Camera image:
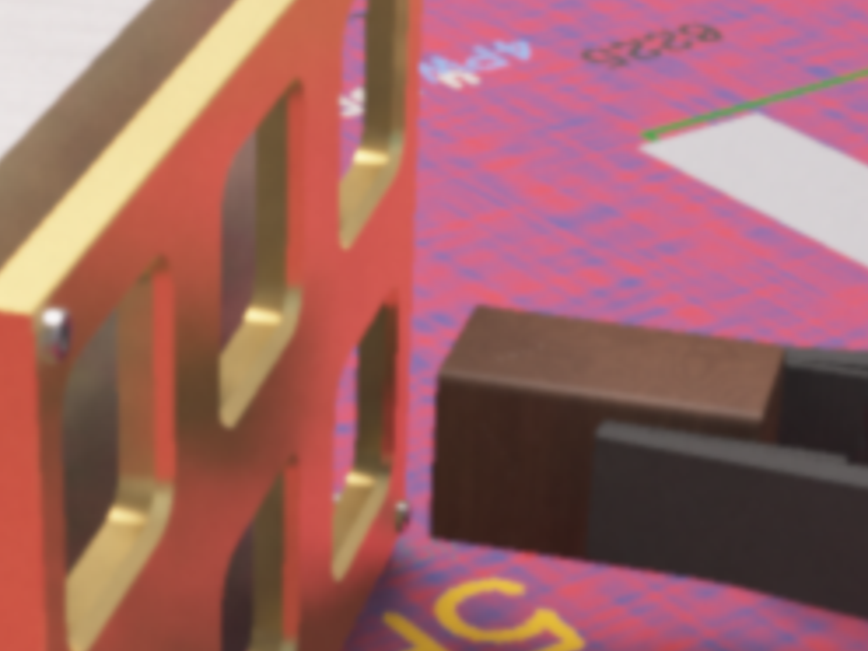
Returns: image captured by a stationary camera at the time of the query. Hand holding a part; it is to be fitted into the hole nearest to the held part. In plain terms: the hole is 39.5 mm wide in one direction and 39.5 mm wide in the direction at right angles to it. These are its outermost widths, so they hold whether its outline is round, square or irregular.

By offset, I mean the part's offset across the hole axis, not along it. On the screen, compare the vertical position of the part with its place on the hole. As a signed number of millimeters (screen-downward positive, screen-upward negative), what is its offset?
-4.3 mm

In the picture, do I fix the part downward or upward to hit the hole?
Fix it downward in the picture.

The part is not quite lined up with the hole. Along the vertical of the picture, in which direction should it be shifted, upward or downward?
Downward
